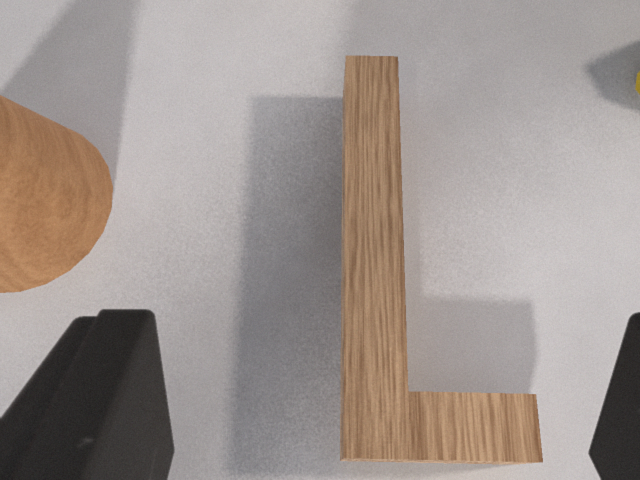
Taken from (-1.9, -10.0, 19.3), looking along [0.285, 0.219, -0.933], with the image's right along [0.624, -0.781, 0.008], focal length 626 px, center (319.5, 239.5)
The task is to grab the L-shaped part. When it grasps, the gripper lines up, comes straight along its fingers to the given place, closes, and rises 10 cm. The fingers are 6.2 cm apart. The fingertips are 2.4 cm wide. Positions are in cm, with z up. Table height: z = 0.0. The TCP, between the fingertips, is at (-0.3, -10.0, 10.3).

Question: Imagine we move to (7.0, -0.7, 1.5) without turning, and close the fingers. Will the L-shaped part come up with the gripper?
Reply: No.

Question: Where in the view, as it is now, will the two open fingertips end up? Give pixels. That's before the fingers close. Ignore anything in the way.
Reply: (173, 77) and (357, 78)

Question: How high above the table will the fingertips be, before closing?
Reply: 1.5 cm
